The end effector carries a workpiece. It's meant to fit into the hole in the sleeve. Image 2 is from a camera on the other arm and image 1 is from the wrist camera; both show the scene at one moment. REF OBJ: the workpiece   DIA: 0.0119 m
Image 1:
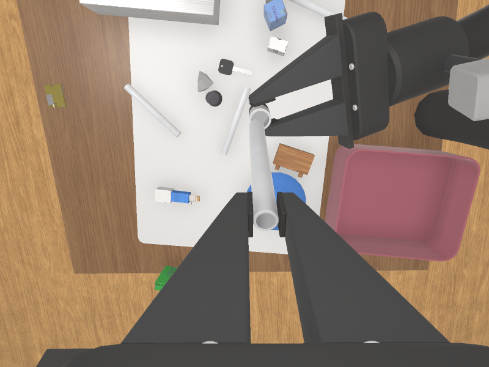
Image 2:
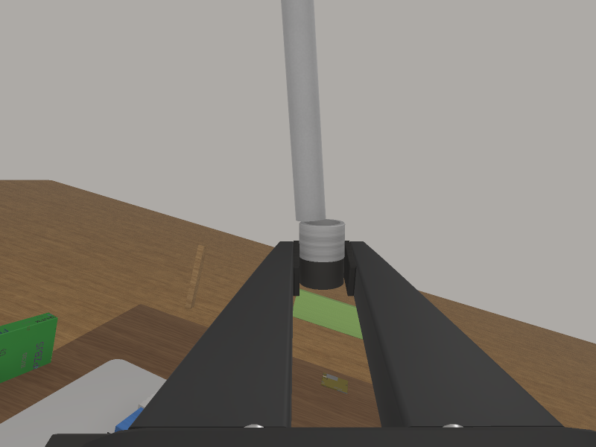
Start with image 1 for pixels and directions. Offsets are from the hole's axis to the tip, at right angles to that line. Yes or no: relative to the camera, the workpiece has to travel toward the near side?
Yes

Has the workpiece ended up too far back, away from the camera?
Yes

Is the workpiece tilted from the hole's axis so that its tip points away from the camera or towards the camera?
towards

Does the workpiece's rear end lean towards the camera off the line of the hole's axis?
no
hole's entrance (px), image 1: (260, 119)
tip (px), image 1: (256, 126)
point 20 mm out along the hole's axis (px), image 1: (261, 127)
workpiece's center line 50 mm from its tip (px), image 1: (259, 153)
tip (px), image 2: (310, 219)
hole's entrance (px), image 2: (322, 222)
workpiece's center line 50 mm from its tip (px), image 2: (302, 86)
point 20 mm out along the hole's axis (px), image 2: (322, 169)
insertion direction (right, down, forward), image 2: [0.00, 0.99, 0.17]
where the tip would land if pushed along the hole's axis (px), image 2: (310, 220)
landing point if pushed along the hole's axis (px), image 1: (256, 126)
